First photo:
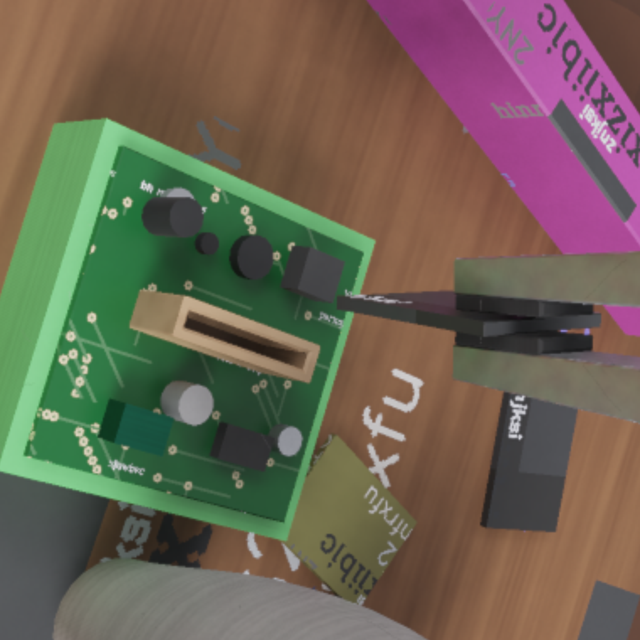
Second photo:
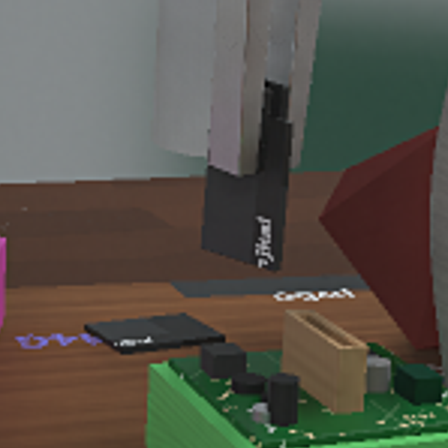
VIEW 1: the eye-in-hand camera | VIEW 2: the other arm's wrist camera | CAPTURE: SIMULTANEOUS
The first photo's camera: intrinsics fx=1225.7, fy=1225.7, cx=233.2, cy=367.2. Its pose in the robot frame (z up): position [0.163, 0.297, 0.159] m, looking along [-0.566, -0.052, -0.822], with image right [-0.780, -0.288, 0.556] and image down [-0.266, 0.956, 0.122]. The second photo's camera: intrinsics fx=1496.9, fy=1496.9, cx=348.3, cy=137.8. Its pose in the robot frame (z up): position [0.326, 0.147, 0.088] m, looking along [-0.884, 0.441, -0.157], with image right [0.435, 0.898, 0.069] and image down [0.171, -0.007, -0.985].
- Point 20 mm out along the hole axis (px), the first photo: (326, 355)
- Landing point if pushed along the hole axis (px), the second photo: (236, 309)
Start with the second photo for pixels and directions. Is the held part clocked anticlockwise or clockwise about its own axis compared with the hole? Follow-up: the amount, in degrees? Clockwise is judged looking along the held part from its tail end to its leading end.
Anticlockwise, 20°
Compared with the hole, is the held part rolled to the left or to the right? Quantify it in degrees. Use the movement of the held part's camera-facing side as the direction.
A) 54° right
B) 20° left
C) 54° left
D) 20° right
D
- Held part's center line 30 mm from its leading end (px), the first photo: (534, 322)
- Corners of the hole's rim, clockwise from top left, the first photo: (190, 310), (309, 353), (304, 370), (185, 327)
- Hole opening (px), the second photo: (325, 328)
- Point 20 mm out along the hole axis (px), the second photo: (331, 235)
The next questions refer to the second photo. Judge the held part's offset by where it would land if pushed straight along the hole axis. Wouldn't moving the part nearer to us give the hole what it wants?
Yes
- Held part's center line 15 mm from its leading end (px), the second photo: (245, 191)
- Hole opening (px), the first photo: (249, 341)
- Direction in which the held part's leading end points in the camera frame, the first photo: [-0.56, -0.16, 0.81]
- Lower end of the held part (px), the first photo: (393, 299)
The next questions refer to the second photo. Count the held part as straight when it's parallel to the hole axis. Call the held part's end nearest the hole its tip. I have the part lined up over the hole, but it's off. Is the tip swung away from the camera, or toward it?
Toward the camera.
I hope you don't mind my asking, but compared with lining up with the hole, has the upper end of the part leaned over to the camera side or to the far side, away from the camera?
Far side
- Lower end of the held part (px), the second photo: (239, 259)
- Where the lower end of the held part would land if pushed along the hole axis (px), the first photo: (350, 294)
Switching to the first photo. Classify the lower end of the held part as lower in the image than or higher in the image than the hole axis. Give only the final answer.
Higher
